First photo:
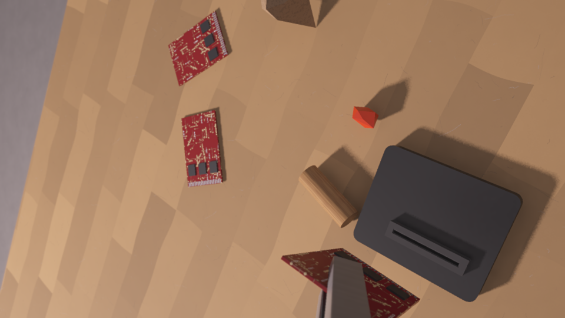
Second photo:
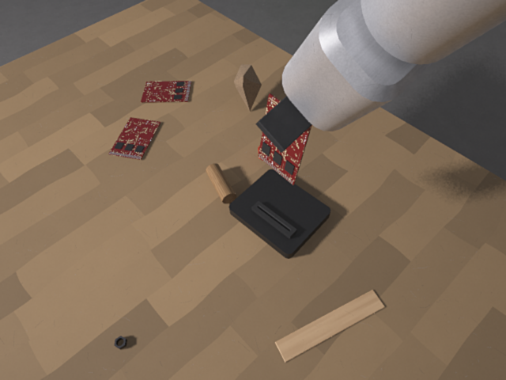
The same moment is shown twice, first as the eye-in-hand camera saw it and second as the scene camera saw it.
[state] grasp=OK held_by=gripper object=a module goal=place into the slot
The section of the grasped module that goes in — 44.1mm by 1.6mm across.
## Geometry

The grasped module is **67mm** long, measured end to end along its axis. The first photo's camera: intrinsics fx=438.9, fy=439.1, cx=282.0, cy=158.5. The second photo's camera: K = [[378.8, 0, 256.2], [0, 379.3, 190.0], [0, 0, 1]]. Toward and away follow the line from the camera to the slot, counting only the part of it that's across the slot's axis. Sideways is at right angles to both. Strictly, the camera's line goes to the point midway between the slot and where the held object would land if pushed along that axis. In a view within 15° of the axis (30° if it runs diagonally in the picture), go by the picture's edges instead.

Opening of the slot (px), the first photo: (424, 247)
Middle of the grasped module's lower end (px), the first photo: (378, 273)
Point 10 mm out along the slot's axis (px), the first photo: (419, 250)
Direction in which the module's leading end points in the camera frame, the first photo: [0.46, 0.13, 0.88]
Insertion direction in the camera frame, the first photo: [0.57, -0.02, 0.82]
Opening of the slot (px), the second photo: (273, 218)
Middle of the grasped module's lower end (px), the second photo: (275, 170)
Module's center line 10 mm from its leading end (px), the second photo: (277, 162)
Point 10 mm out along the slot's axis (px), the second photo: (273, 213)
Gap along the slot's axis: 78.5 mm
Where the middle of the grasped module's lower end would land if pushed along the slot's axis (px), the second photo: (275, 216)
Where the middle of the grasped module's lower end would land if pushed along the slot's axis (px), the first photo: (426, 244)

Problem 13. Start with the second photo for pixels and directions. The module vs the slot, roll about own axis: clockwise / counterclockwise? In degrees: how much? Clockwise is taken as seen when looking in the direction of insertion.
4° clockwise

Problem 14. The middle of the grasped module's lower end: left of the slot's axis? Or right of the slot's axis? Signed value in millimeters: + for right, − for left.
1.6

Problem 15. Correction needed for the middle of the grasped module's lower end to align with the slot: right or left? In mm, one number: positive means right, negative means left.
-1.6

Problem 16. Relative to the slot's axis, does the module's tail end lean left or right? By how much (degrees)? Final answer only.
9° right

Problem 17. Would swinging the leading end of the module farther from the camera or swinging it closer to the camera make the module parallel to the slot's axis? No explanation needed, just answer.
Farther
